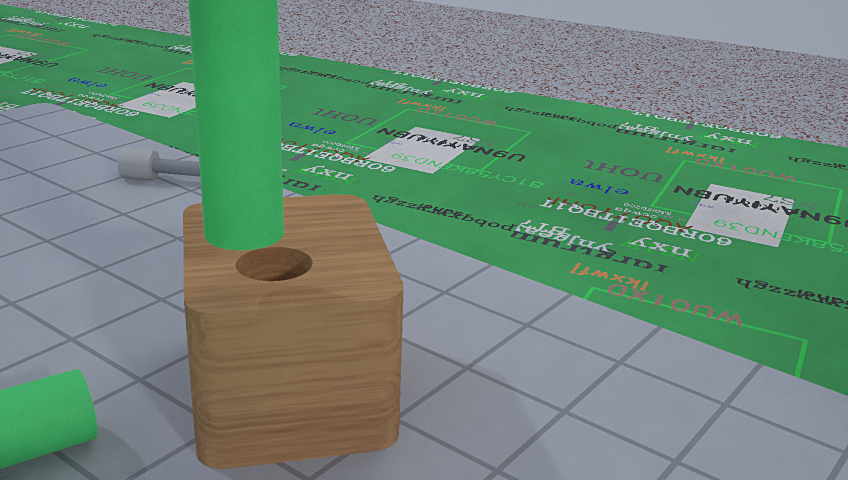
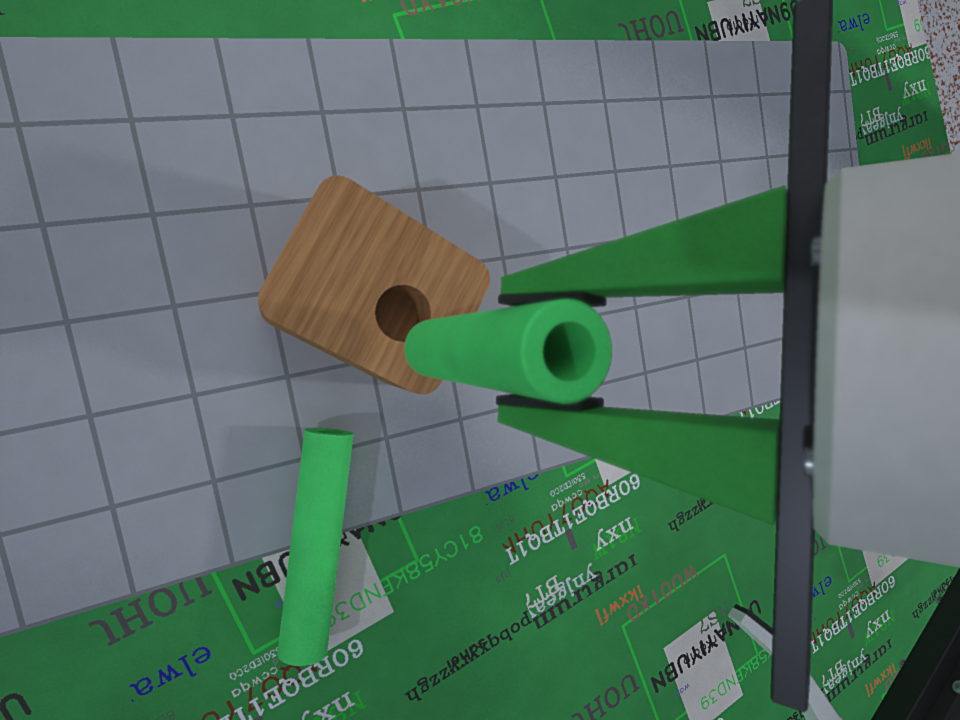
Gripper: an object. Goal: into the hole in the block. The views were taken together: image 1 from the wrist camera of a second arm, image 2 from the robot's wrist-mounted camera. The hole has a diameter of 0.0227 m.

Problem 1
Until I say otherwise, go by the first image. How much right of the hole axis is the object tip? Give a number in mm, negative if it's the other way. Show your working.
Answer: Tip at x=244, y=233, hole at x=274, y=263
Gap along the axis ≈ 16.4 mm
Pushed straight in, it lands at x=246, y=285
Its miss has a component of 28.3 px left
Scale that way ≈ 3.5 px/mm
Offset = 28.3 / 3.5 = 8.1 mm
So: -8.1

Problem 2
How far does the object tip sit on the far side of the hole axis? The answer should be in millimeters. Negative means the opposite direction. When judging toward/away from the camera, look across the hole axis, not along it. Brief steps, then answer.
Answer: The first image: tip at x=244, y=233, hole at x=274, y=263
The second image: tip at x=432, y=348, hole at x=403, y=313
Let g be the gap along the axis, d the offset away from the first image's camera, and s the offset to the right in the first image
s ≈ -8.1 mm
In the first image it looks 8.6 mm out along the axis: 0.89 g + 0.45 d + 0.01 s = 8.6
In the second image it looks 7.5 mm out along the axis: 0.24 g - 0.69 d + 0.69 s = 7.5
Solving: g = 16.5 mm, d = -13.2 mm
So: -13.2
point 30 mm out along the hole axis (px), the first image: x=271, y=169
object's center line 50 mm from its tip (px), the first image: x=236, y=54
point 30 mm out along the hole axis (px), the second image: x=423, y=308
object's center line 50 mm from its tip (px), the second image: x=480, y=349
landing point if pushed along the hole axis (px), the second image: x=421, y=348
